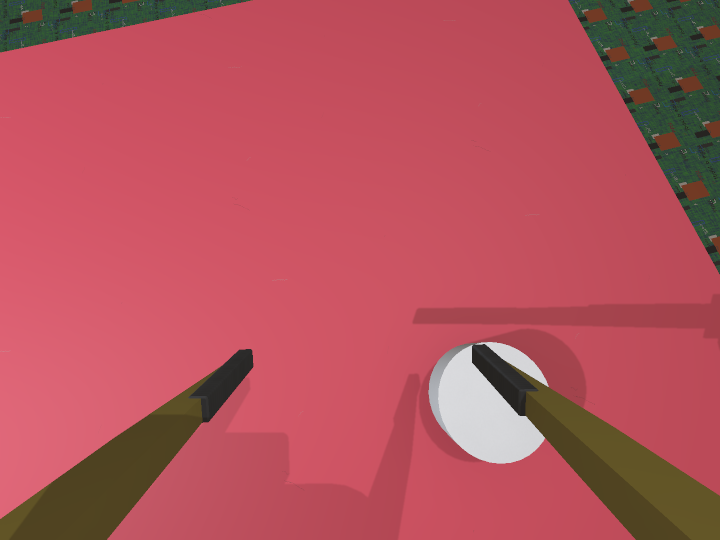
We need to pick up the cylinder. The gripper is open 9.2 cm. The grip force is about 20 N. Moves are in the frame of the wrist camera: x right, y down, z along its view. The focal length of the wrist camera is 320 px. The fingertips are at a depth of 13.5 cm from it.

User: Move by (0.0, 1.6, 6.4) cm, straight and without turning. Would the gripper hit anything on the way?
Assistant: Yes.

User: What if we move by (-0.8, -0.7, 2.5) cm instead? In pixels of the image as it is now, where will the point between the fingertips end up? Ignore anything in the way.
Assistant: (346, 327)

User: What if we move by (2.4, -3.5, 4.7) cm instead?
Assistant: (403, 272)

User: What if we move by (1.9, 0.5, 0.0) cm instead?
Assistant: (408, 368)

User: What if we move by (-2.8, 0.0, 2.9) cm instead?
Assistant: (307, 340)

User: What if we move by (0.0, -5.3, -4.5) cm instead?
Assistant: (363, 210)

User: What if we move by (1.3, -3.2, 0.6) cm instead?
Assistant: (391, 279)

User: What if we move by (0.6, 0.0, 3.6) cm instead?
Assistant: (372, 337)

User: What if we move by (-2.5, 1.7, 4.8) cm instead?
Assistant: (317, 364)
